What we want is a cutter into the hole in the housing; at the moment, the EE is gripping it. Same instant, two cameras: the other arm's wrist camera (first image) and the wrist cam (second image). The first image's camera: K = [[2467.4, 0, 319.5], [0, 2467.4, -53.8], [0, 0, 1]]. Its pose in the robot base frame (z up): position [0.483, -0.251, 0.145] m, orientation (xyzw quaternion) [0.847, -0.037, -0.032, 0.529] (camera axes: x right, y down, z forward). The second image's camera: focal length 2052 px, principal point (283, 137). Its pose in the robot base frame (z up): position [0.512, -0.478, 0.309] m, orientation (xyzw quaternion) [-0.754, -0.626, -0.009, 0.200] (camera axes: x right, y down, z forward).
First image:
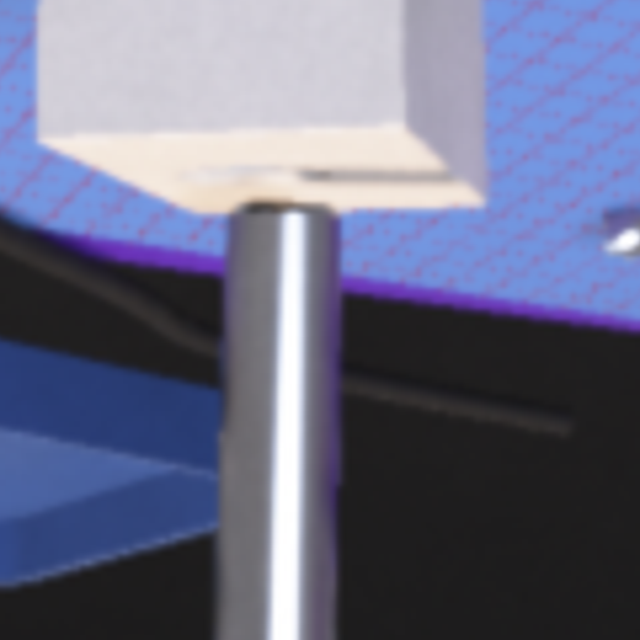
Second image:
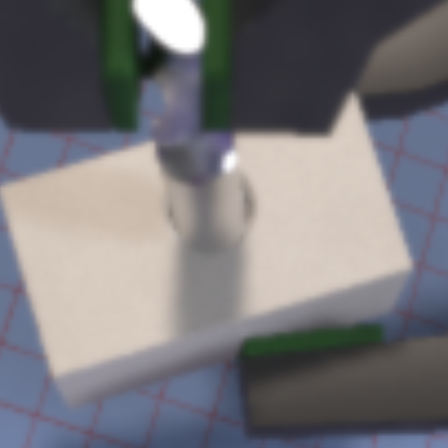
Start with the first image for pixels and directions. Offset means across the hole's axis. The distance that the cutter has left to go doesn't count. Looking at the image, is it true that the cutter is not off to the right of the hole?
No
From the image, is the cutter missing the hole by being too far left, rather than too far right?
No
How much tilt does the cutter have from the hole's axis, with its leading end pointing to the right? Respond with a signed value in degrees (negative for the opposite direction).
1.7
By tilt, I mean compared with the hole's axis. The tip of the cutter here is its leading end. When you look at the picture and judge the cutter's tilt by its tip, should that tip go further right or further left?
The tip should go further left.
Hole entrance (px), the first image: (252, 176)
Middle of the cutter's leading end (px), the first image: (284, 204)
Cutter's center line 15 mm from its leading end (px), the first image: (279, 421)
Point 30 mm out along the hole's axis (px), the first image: (253, 617)
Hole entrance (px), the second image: (209, 206)
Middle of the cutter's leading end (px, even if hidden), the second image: (211, 221)
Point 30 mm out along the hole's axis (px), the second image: (208, 143)
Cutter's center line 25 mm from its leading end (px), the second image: (199, 165)
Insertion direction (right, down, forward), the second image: [-0.03, 0.25, 0.97]
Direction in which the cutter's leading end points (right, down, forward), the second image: [0.02, 0.27, 0.96]
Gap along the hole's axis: 2.0 mm
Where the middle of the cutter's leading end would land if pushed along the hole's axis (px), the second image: (211, 225)
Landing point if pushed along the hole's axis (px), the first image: (284, 175)
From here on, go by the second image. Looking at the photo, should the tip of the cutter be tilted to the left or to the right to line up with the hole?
To the left.
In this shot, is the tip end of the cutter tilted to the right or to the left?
It's tilted to the right.
